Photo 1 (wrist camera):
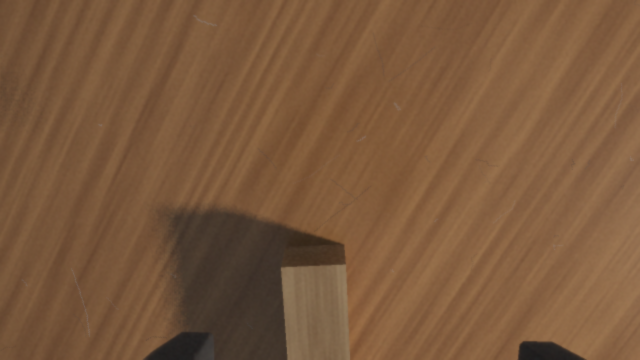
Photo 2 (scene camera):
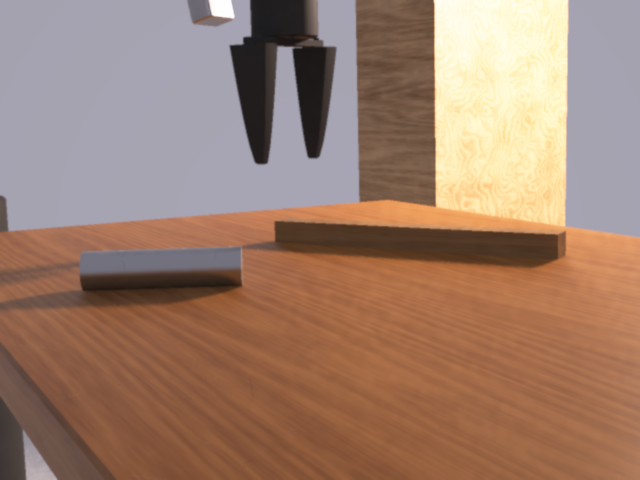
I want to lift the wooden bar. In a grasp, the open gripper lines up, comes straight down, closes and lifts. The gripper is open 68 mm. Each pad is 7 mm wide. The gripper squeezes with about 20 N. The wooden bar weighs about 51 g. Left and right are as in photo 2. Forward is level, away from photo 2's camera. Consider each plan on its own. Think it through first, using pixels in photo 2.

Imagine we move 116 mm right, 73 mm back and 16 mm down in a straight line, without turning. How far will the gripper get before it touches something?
Path of the gripper's tip: (288, 161) to (436, 183)
Height above the table: 66 mm to 50 mm
Nothing is in the way.
Answer: All the way

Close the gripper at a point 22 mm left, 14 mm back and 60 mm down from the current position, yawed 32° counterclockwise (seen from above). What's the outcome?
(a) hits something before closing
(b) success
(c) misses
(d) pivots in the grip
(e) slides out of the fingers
Open fingertips: (260, 240) and (268, 228)
Their height above the table: 6 mm
Way in: clear.
Between the pads: nothing. They close 6 mm to the side of it.
Answer: c

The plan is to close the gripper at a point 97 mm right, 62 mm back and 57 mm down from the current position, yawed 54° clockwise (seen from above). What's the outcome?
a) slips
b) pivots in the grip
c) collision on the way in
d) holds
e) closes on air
Open fingertips: (368, 236) and (454, 234)
Their height above the table: 9 mm
Way in: a finger hits the wooden bar at (367, 225).
Answer: c

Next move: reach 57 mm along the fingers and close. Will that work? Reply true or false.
Open fingertips: (266, 233) and (313, 223)
Their height above the table: 9 mm
Way in: clear.
The fingers overlap it by 9 mm from their tips.
Width at the pads: 19 mm
Once gripped, the pads press on it head-on.
Weight: about 51 g
Center of mass: (410, 236), 118 mm horizontally from the middle of where it's gripped
The pads can hold that.
Answer: true
